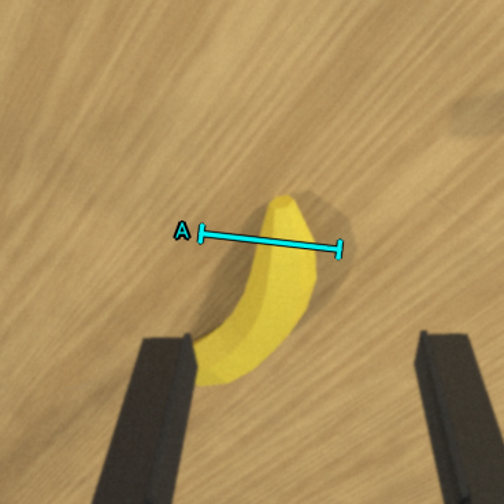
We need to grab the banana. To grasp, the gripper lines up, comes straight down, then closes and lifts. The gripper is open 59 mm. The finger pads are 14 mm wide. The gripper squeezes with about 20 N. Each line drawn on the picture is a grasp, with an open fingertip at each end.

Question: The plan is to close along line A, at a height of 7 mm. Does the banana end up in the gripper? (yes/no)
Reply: yes
